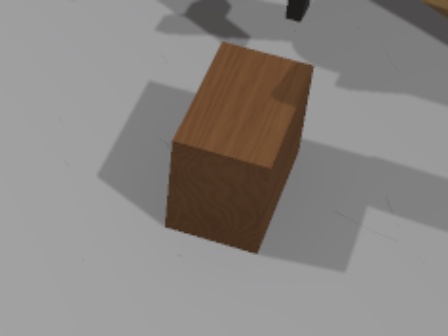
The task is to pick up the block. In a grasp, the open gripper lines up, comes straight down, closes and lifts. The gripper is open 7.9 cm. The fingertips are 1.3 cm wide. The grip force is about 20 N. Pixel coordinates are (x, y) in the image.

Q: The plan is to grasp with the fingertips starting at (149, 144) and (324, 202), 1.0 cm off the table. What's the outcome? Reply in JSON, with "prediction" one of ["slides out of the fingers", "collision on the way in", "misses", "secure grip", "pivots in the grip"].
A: {"prediction": "secure grip"}
